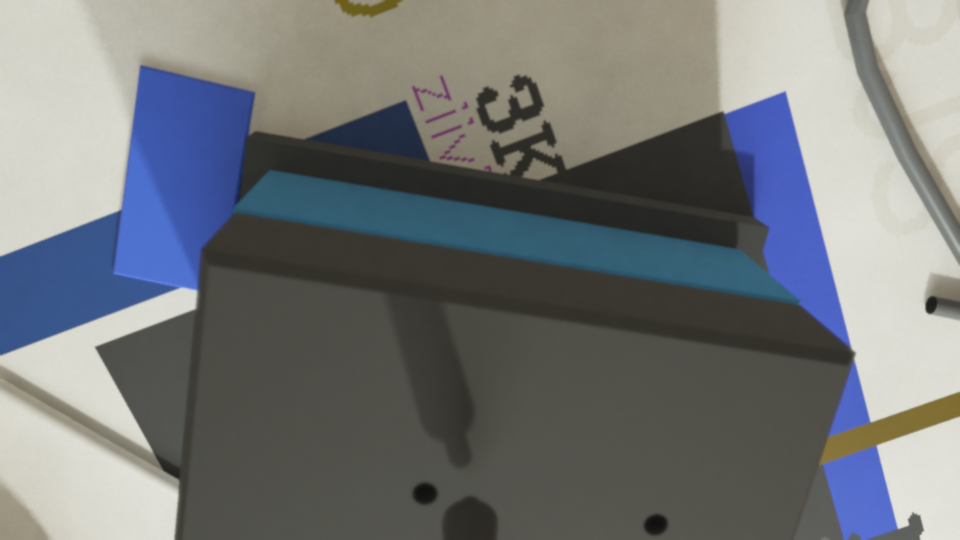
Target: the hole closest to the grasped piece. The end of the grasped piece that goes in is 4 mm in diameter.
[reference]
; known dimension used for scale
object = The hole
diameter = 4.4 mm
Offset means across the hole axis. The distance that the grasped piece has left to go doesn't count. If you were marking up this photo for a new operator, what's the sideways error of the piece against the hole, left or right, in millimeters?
Right, 8 mm

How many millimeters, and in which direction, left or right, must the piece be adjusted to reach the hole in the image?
8 mm, left

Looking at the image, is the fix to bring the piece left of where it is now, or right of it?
The fix is to bring it left.

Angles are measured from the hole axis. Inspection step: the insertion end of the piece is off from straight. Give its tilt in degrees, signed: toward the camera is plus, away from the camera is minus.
3°

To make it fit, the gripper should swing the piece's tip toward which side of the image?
Left

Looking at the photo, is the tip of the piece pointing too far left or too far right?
It's pointing too far right.

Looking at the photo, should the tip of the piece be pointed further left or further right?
It should be pointed further left.
